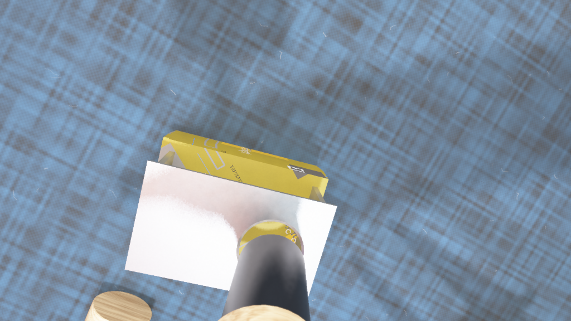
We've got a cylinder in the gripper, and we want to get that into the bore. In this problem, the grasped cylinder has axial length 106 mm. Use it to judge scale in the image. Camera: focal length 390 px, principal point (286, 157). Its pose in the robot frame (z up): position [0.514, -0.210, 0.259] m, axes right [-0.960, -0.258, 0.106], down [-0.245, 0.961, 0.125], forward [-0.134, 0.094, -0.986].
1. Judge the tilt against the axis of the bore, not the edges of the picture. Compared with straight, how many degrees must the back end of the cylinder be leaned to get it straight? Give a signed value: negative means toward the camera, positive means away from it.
+3°
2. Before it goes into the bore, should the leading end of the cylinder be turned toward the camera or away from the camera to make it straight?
toward
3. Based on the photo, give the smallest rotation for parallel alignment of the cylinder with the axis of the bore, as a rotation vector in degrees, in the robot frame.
[-2, -5, 1]
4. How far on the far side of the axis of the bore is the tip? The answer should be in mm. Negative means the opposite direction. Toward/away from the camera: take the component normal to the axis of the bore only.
-0.1
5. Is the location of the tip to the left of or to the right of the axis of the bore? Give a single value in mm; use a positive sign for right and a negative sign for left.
0.0
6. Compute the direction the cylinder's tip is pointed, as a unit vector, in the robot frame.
[-0.10, -0.07, -0.99]
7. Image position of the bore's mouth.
(270, 251)
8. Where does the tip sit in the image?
(271, 264)
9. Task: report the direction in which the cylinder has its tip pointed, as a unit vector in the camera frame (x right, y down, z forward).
[0.01, -0.17, 0.99]
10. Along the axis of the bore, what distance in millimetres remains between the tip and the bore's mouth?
12.7 mm
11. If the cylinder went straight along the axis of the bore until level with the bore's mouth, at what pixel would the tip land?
(270, 251)
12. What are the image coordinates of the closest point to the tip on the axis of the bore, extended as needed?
(271, 264)
